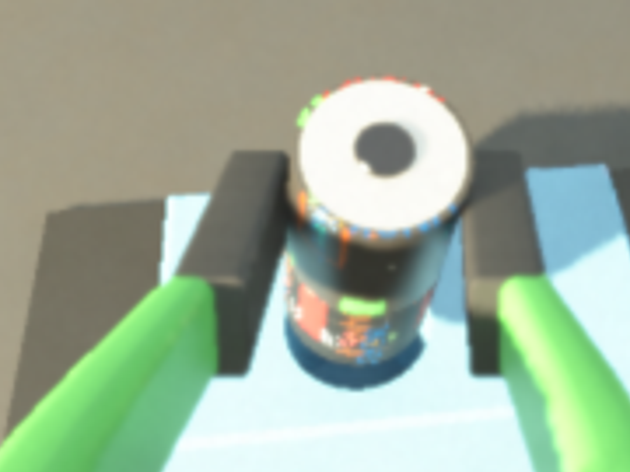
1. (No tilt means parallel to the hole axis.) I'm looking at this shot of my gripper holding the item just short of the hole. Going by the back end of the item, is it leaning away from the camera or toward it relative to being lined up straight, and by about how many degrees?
Toward the camera, 11.7°

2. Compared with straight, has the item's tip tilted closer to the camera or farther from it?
Farther from the camera.

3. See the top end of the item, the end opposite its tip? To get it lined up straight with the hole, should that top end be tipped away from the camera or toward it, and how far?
Away from the camera, 11.7 degrees.

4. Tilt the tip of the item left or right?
Right

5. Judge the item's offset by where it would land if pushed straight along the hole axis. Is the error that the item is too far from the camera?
No

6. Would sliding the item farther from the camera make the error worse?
No

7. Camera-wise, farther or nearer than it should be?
Nearer
